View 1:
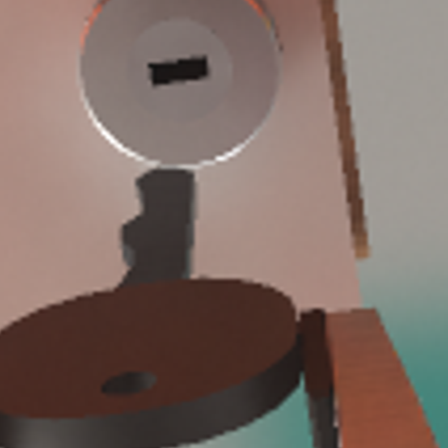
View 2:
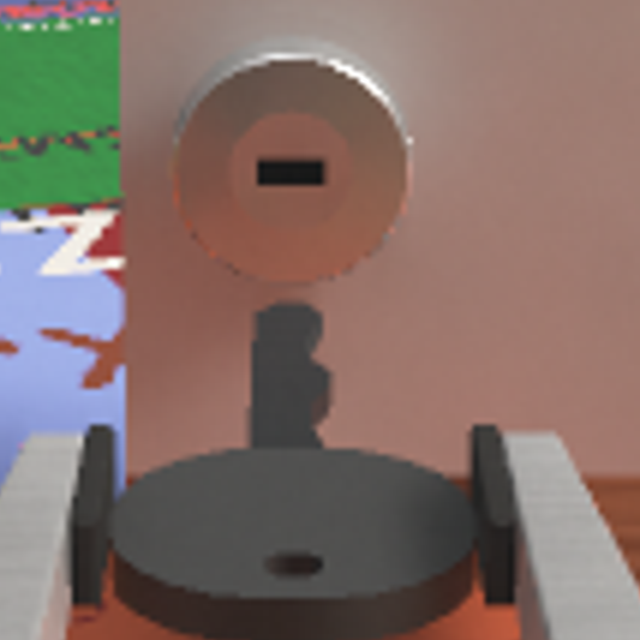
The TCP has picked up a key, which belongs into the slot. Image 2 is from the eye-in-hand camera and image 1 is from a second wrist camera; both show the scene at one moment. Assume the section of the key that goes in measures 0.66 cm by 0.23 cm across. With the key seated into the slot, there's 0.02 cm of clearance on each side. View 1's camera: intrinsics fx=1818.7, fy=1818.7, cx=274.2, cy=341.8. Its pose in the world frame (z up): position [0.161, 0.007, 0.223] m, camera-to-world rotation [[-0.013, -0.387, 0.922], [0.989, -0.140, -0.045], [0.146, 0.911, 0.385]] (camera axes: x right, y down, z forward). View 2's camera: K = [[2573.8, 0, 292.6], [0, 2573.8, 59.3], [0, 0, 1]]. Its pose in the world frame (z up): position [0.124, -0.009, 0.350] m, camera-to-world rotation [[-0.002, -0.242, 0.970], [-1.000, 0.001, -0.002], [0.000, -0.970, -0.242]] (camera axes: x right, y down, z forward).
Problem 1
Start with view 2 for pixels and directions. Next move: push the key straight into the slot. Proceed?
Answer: Yes. It's lined up and straight, so slide it straight in.
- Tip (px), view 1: (163, 178)
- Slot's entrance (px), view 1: (179, 71)
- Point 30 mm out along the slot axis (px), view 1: (169, 142)
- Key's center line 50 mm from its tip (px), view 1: (134, 387)
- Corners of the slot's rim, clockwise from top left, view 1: (148, 64), (206, 55), (210, 77), (152, 86)
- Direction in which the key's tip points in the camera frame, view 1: [-0.02, -0.39, 0.92]
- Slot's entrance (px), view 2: (291, 171)
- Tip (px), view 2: (293, 313)
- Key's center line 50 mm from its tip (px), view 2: (293, 568)
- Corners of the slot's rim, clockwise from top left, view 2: (256, 158), (326, 158), (326, 184), (256, 184)
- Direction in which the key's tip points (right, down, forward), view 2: [0.00, -0.24, 0.97]
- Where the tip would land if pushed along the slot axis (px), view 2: (292, 172)
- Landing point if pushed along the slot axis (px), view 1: (178, 70)
